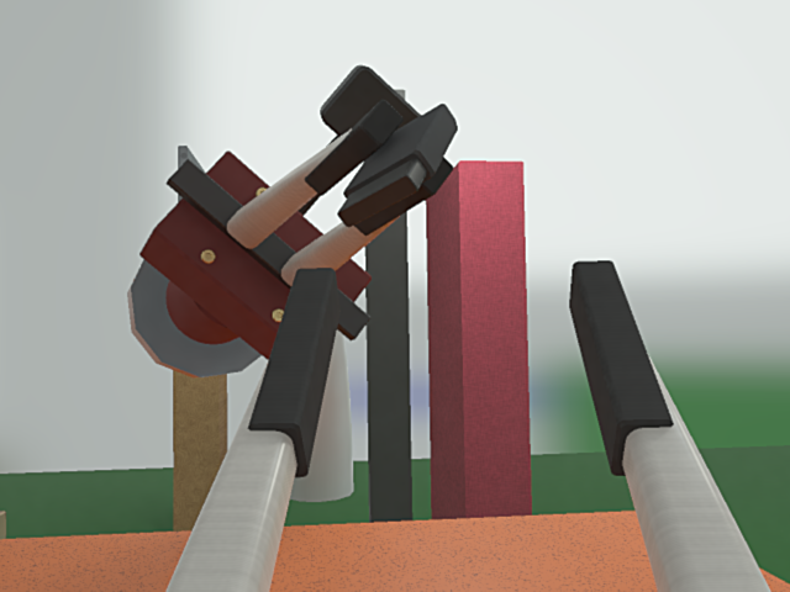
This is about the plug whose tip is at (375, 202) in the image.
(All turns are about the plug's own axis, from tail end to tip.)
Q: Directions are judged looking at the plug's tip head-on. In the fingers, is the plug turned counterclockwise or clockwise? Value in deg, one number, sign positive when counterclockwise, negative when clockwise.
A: -12
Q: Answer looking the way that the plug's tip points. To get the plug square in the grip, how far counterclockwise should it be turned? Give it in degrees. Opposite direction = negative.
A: -12
